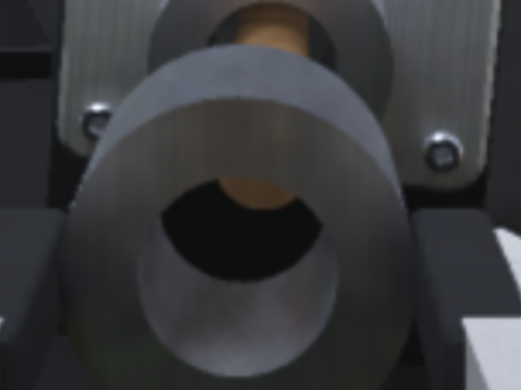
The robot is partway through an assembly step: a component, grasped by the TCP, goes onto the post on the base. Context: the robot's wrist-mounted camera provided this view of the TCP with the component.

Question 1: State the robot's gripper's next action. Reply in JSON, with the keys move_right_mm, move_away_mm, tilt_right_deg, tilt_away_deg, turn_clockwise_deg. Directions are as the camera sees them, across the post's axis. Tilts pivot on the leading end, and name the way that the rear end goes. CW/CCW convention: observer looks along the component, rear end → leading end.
{"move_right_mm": 1.5, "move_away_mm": -1.1, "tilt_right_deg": -1, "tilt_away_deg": 5, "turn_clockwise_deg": 0}
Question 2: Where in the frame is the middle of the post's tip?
(262, 164)
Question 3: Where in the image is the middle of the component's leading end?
(242, 197)
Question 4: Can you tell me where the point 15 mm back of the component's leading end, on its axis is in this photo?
(238, 260)
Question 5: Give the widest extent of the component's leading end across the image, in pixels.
308 px
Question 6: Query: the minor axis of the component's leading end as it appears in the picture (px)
305 px
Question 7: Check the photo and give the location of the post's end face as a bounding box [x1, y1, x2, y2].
[215, 118, 310, 209]
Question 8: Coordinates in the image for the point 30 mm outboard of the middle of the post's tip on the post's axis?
(250, 327)
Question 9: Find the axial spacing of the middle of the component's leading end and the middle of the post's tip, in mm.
5 mm
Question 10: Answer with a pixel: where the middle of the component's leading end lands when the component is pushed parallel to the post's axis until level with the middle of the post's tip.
(245, 173)
